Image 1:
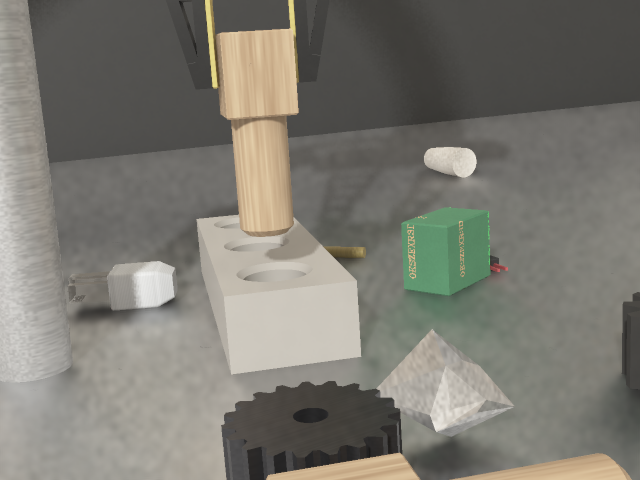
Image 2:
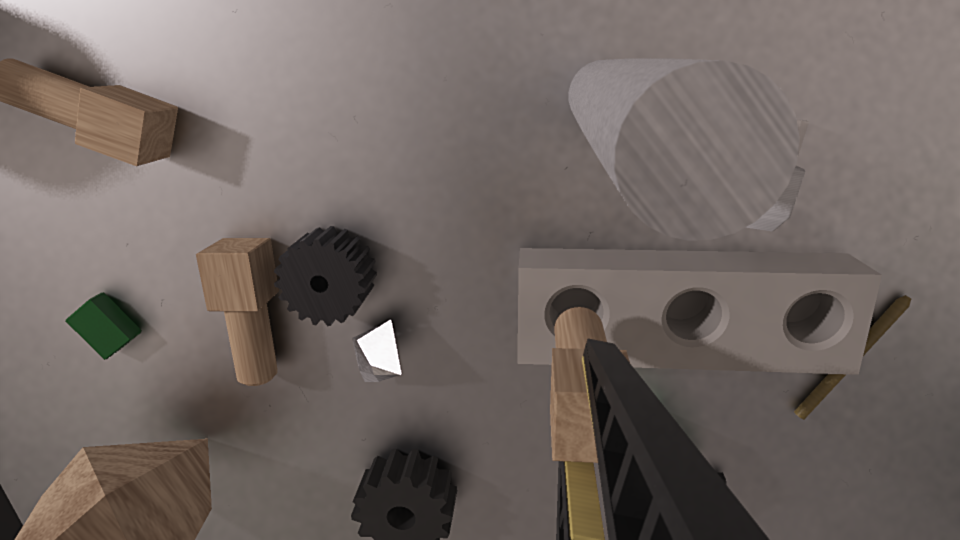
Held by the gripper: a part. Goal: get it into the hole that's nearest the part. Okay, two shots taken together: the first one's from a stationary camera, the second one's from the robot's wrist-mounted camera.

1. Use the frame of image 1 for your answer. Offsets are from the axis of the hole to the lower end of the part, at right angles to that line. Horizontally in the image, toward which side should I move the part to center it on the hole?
The right.
